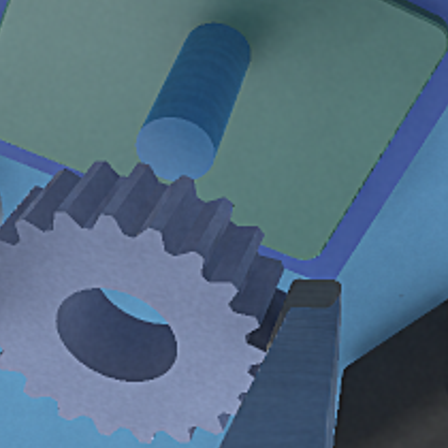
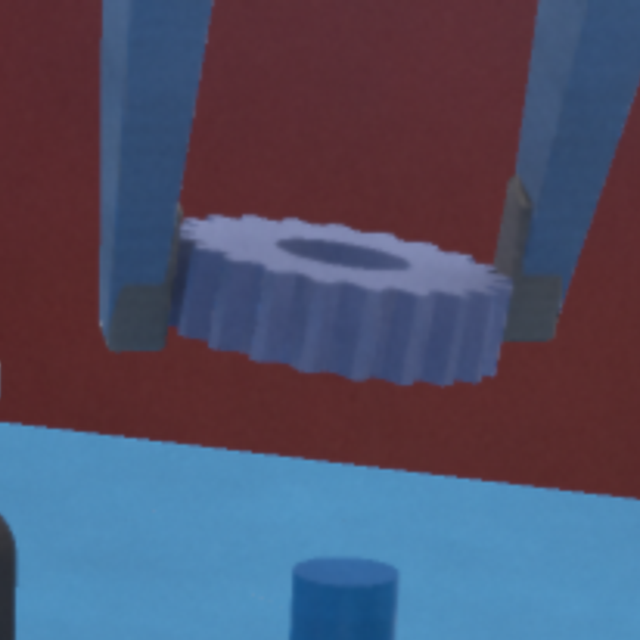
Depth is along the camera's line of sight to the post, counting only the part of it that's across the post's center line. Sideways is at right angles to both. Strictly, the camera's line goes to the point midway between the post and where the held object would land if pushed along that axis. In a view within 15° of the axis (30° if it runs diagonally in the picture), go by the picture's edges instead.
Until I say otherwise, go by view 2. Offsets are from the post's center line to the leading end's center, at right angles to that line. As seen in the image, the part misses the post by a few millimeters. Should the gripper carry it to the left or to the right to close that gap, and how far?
To the right, 4 mm
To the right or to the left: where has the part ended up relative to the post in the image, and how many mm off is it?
To the left, 4 mm
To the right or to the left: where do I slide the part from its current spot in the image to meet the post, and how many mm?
To the right, 4 mm
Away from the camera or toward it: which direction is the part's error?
Away from the camera.
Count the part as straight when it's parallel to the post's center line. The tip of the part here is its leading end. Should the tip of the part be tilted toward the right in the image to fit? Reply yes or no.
yes
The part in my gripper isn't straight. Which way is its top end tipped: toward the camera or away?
Away from the camera.
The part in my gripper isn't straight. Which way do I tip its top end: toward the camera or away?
Toward the camera.
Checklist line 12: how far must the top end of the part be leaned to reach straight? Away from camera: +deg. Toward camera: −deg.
-2°
